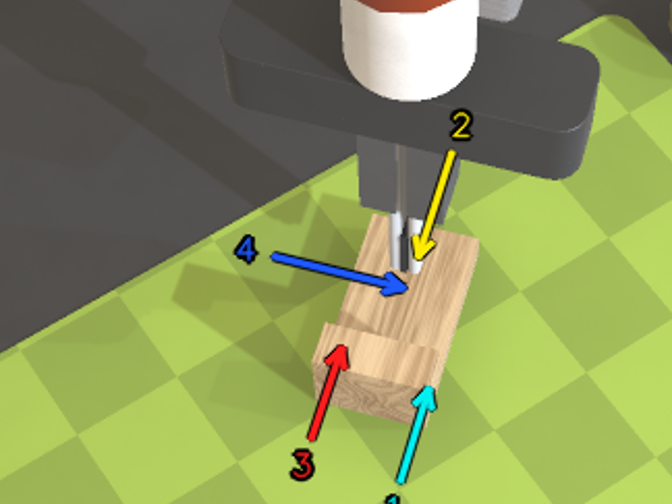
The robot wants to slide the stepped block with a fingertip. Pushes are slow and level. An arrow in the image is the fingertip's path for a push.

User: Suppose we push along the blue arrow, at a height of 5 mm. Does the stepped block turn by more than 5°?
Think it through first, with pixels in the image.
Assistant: The push goes from [274, 256] to [402, 287].
In the image, it goes mostly right.
The center of mass is at [393, 331]. Projected to the push's height, it's at [393, 338].
The push's line passes above the center of mass.
Pushing right, above the center of mass, turns it clockwise.
Answer: Yes.
